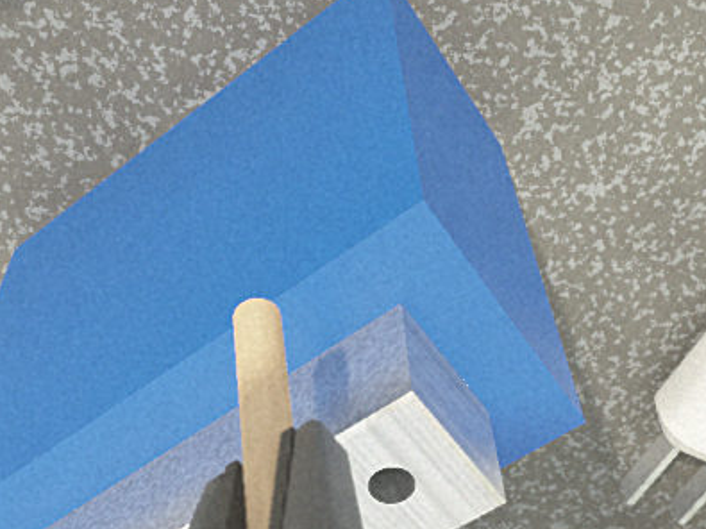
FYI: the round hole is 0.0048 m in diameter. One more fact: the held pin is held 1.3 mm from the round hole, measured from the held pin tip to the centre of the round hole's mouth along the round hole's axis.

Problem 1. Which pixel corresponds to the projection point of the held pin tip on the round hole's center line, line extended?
[392, 494]
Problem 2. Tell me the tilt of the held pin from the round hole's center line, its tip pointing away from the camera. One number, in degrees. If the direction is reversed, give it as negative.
-7
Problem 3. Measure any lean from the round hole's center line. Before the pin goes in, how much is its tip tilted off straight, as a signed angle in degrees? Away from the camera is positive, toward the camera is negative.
-7°
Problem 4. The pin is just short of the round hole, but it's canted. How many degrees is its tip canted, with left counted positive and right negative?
+5°
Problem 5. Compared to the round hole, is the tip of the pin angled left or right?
Left.
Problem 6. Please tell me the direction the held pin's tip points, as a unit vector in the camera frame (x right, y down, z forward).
[-0.13, -0.76, 0.64]
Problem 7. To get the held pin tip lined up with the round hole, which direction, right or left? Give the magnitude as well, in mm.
12 mm right
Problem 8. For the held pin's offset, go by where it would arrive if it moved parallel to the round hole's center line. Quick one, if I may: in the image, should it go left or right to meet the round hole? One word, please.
right
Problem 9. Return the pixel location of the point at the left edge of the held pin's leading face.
[233, 317]
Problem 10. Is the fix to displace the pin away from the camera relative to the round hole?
Yes
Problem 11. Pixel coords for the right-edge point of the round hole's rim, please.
[415, 485]
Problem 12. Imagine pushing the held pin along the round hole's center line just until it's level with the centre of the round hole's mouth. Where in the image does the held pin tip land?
[257, 307]
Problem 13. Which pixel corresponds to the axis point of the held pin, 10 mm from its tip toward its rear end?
[264, 396]
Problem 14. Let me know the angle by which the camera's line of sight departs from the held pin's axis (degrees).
38
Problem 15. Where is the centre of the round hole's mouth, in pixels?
[391, 485]
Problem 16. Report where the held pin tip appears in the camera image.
[257, 315]
